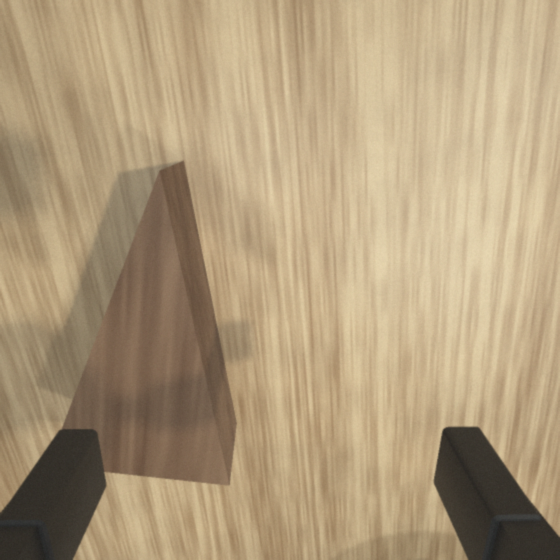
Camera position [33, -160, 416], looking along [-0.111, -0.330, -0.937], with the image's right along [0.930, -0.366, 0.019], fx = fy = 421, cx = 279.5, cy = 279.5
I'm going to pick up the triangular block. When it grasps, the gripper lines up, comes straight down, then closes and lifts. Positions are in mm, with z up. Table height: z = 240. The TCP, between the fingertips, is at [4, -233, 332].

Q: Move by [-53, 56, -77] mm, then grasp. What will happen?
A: It's held firmly, and lifts cleanly.

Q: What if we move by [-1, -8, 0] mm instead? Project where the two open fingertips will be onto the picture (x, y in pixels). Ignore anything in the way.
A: [115, 482] and [441, 479]

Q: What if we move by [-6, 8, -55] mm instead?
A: [134, 336] and [360, 335]

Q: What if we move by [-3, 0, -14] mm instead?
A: [112, 425] and [410, 423]

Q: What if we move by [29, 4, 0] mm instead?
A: [201, 410] and [547, 408]

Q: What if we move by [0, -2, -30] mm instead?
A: [141, 392] and [404, 391]

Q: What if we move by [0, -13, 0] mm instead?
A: [128, 494] and [448, 491]
